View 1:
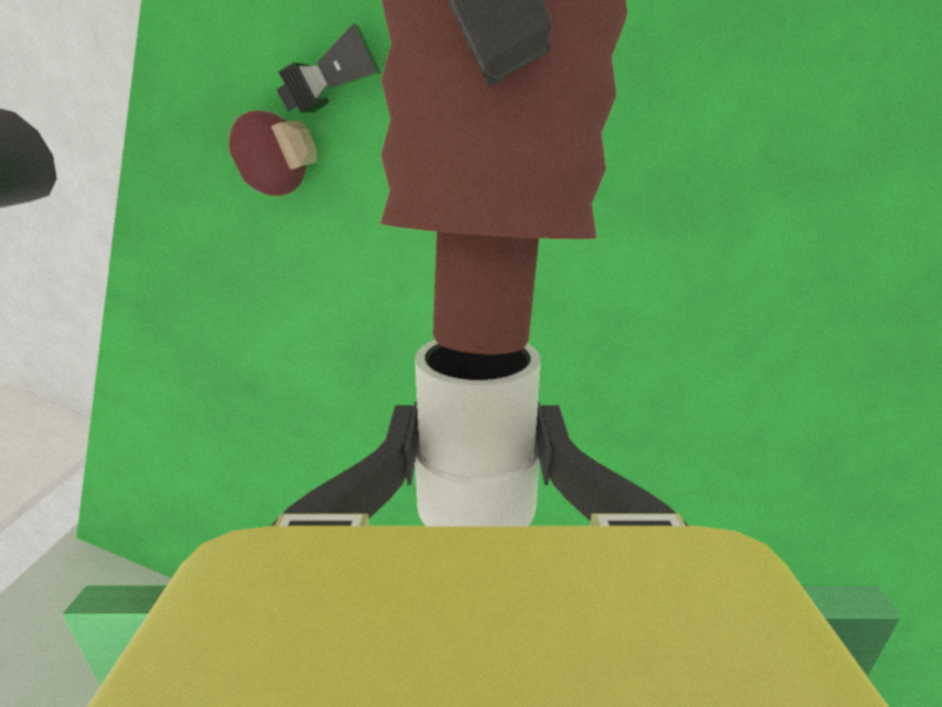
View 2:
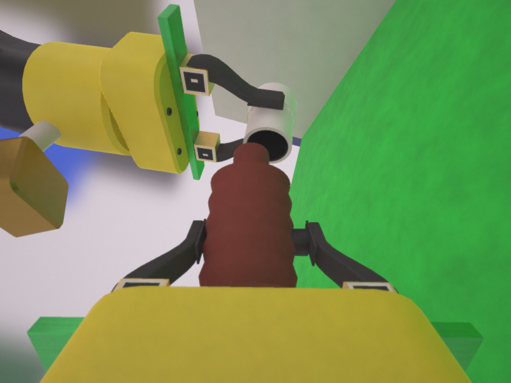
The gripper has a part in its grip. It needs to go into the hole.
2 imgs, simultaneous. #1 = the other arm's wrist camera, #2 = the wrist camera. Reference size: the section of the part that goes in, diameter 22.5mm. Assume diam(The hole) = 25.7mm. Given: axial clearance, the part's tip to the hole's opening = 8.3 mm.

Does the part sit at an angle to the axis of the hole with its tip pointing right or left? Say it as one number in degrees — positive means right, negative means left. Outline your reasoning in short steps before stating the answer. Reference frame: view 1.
Tip at [480, 340]
50 mm back along its center line: [497, 103]
If it were straight, that would be at [482, 98]
The difference has a component of 15.4 px right
At about 5.08 px/mm, that's 15.4 / 5.08 = 3.0 mm
Its rear end leans asin(3.0 / 50) = 3° that way, so its tip points left
Answer: -3
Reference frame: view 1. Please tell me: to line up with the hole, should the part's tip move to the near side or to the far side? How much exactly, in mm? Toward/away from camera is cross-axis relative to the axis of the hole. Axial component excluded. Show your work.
View 1: tip at [480, 340], hole at [477, 356]
View 2: tip at [251, 154], hole at [267, 146]
Let g be the gap along the axis, d the offset away from view 1's camera, and s the offset to the right in view 1
s ≈ 0.6 mm
In view 1 it looks 3.7 mm out along the axis: 0.91 g + 0.42 d = 3.7
In view 2 it looks -9.3 mm across the axis (right is positive): 1.0 d + 0.01 s = -9.3
Solving: g = 8.4 mm, d = -9.3 mm
Answer: Far side, 9.3 mm
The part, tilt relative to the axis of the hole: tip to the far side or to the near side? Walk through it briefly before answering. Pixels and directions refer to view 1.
If it were straight, the part would be seen about 67° from end-on
It's seen about 75° from end-on
Its rear end leans 75 - 67 = 8° to the far side, so its tip points to the near side
Answer: Near side
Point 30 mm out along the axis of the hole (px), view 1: [478, 238]
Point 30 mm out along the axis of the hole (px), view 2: [261, 181]
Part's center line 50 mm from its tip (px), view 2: [249, 225]
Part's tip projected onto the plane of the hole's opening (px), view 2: [253, 145]
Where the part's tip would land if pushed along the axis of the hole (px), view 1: [480, 372]
